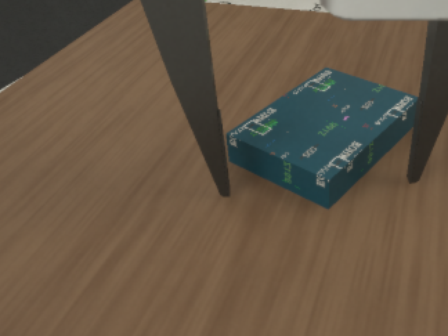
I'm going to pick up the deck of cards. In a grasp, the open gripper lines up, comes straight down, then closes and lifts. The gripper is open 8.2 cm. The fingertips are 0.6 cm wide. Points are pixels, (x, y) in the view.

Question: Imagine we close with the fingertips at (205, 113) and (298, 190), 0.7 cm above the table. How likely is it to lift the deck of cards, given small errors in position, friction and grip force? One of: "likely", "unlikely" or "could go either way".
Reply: unlikely
